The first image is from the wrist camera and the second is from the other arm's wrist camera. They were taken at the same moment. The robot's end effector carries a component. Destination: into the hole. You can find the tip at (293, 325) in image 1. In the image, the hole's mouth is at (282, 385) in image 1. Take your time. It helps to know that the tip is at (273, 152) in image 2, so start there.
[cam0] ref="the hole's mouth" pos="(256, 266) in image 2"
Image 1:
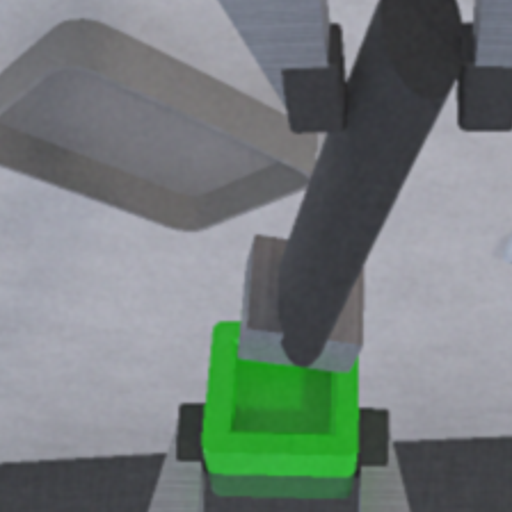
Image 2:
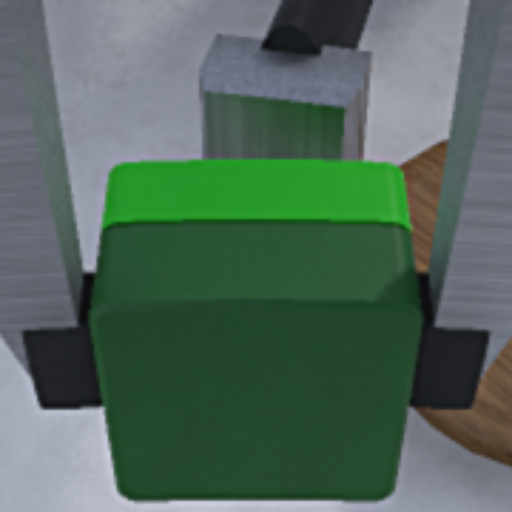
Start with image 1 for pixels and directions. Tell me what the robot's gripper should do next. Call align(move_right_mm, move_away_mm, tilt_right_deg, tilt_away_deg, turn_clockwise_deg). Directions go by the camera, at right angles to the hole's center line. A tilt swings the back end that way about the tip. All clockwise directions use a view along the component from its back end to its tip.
align(-2.3, 0.1, -12, 1, 0)
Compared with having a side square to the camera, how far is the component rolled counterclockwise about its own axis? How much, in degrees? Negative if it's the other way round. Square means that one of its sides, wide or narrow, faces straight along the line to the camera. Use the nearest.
+15.8
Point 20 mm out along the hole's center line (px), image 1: (281, 335)
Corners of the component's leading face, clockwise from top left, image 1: (249, 279), (339, 293), (338, 372), (243, 359)
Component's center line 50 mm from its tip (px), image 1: (365, 151)
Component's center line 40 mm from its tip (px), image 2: (326, 15)
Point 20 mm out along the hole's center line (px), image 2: (256, 168)
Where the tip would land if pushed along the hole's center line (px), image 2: (275, 266)
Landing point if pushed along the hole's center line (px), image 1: (293, 385)
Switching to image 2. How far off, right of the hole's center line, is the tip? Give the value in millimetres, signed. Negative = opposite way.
+2.3
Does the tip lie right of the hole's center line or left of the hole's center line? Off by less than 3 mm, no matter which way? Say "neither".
neither
